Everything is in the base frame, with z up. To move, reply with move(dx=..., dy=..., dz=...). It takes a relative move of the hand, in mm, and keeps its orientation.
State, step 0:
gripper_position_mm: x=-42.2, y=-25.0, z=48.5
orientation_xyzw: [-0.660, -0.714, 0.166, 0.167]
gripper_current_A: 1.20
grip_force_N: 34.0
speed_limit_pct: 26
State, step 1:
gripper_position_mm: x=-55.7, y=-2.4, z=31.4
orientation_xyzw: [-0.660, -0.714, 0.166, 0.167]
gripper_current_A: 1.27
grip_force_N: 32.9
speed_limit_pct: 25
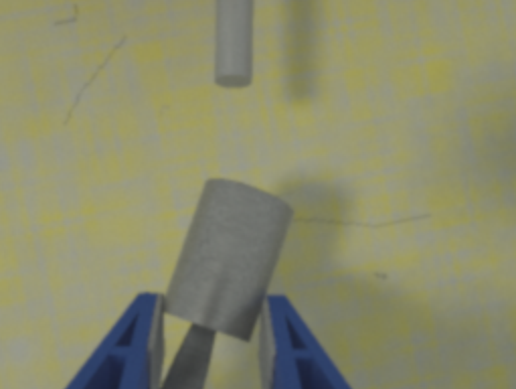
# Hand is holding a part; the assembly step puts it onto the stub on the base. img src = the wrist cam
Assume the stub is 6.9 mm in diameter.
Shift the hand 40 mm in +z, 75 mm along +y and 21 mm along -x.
move(dx=-21.0, dy=75.0, dz=40.0)
